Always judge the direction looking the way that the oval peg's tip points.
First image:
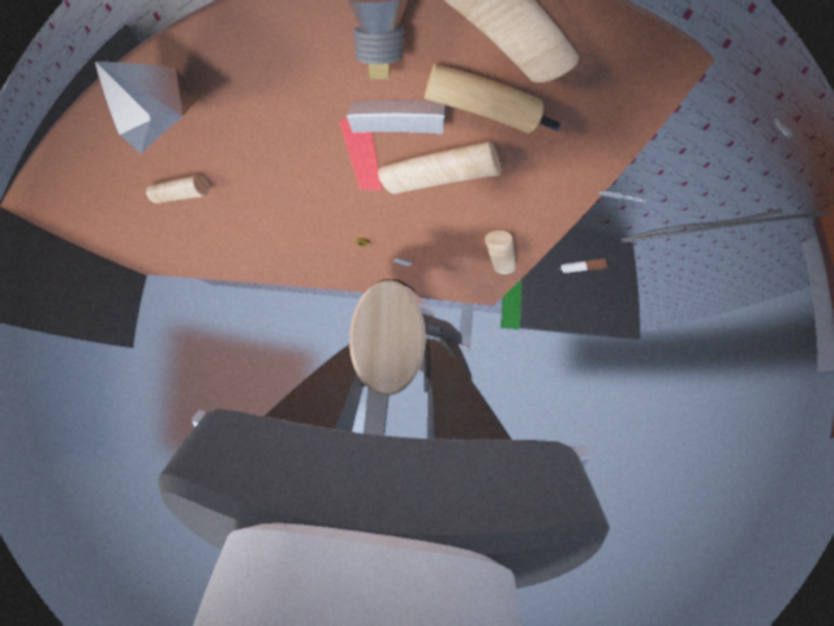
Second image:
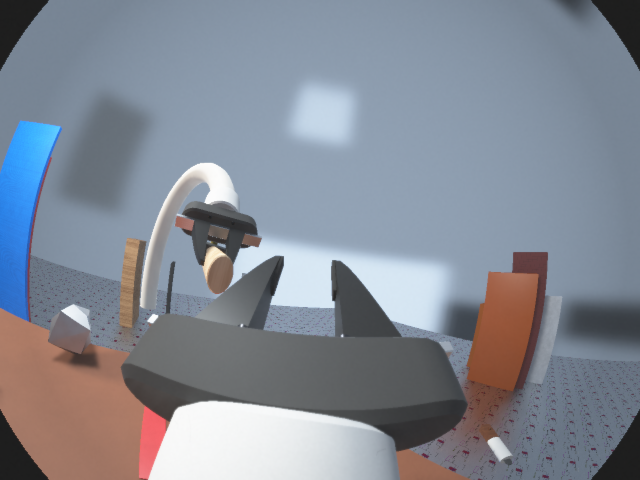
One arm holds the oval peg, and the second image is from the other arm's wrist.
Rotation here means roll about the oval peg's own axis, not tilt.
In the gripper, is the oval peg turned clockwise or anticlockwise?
anticlockwise
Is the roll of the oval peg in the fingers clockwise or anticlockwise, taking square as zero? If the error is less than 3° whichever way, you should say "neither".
anticlockwise
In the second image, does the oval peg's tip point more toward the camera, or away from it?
toward
